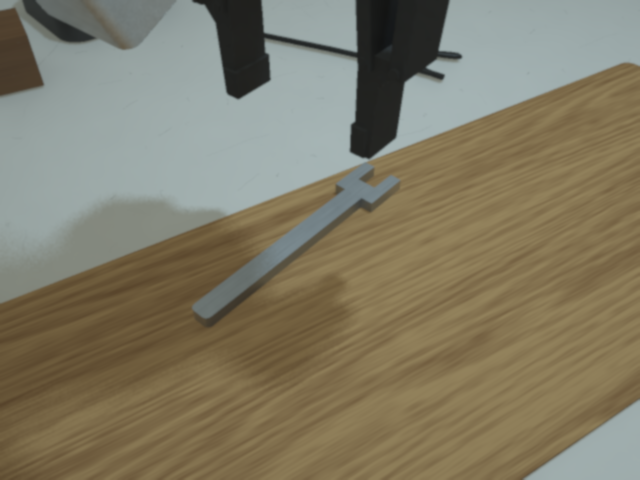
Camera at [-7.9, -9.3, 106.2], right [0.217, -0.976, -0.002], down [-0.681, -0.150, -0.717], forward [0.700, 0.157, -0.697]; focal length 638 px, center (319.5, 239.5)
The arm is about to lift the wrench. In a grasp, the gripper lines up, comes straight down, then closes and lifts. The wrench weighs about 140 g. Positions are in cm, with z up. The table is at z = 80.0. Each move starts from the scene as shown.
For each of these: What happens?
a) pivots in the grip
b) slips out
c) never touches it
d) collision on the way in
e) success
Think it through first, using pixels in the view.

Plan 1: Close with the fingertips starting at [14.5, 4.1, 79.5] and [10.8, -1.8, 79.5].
Open fingertips: [176, 273] and [257, 343]
Their height above the table: -0.5 cm
Way in: a finger hits the table at [190, 256].
Answer: d

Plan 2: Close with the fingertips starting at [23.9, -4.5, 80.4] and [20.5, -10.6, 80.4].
Open fingertips: [354, 179] and [446, 228]
Their height above the table: 0.4 cm
Way in: a finger hits the wrench at [338, 182].
Answer: d

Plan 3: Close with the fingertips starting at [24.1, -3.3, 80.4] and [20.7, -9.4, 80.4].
Open fingertips: [336, 175] and [426, 224]
Their height above the table: 0.4 cm
Way in: clear.
The fingers overlap it by 0.4 cm from their tips.
Width at the pads: 3.0 cm
Once gripped, the pads press on it head-on.
Weight: about 140 g
Center of mass: [309, 232], 5.0 cm horizontally from the middle of where it's gripped
The pads can hold that.
Answer: e

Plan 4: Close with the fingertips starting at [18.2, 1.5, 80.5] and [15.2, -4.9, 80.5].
Open fingertips: [239, 224] and [333, 278]
Their height above the table: 0.5 cm
Way in: clear.
The fingers overlap it by 0.3 cm from their tips.
Width at the pads: 1.3 cm
Once gripped, the pads press on it head-on.
Weight: about 140 g
Center of mass: [309, 232], 2.1 cm horizontally from the middle of where it's gripped
The pads can hold that.
Answer: e

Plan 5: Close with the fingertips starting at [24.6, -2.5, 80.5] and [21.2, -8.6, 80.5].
Open fingertips: [326, 168] and [414, 216]
Their height above the table: 0.5 cm
Way in: clear.
The fingers overlap it by 0.3 cm from their tips.
Width at the pads: 2.8 cm
Once gripped, the pads press on it head-on.
Weight: about 140 g
Center of mass: [309, 232], 5.0 cm horizontally from the middle of where it's gripped
The pads can hold that.
Answer: e
